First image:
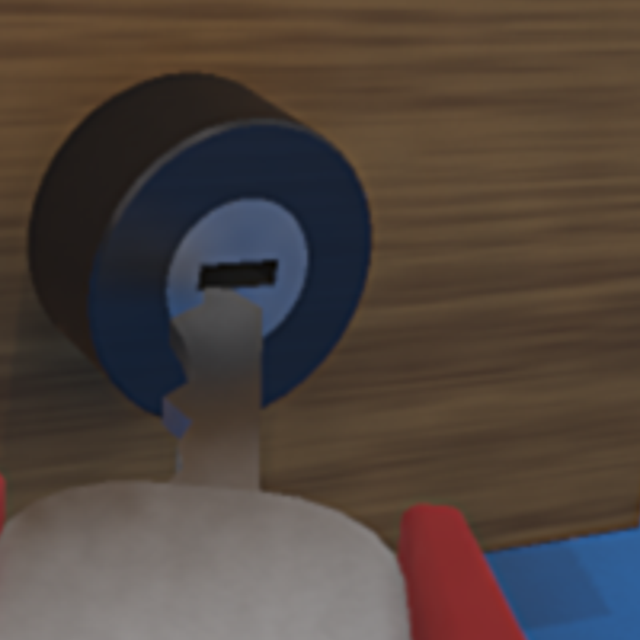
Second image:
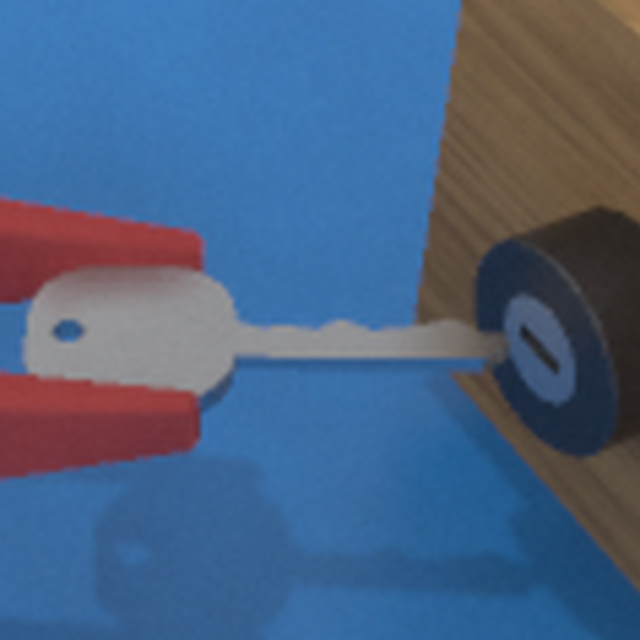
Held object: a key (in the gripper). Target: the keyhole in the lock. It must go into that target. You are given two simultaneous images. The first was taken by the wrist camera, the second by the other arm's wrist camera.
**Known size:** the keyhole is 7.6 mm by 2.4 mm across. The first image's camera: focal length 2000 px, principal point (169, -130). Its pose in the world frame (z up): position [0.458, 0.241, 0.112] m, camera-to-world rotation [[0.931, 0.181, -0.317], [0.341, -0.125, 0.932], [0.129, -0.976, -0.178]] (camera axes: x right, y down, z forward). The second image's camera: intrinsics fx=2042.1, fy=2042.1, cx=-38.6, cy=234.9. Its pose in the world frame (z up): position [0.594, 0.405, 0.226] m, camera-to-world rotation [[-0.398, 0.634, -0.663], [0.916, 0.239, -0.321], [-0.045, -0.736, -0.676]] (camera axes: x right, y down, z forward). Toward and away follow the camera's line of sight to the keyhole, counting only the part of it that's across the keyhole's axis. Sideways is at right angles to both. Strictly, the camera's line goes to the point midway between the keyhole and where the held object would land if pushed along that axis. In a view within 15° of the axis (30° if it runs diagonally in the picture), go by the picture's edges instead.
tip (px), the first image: (217, 300)
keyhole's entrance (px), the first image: (237, 275)
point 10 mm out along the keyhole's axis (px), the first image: (299, 324)
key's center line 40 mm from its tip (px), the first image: (197, 577)
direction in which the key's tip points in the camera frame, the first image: [0.05, -0.22, 0.97]
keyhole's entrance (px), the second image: (539, 349)
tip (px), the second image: (507, 345)
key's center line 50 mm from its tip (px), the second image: (85, 340)
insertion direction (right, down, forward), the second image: [0.91, -0.31, 0.27]
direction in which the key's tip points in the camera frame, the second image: [0.99, 0.00, -0.14]
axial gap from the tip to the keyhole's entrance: 2 mm
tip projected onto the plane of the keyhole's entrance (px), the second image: (523, 339)
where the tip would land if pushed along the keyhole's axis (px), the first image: (204, 289)

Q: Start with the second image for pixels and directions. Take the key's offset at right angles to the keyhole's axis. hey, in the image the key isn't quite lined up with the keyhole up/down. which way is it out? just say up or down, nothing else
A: up

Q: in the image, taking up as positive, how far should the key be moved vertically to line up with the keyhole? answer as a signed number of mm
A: -2 mm

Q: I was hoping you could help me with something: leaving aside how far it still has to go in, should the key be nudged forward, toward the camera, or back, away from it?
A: forward

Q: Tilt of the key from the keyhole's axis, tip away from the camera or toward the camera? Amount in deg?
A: toward, 21 deg

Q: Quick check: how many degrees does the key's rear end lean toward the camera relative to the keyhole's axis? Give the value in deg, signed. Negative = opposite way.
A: -21

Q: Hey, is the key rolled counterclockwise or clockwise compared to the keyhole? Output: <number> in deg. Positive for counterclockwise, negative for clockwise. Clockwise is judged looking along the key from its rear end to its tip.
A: 5

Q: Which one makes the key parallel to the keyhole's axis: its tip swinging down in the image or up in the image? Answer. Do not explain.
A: up
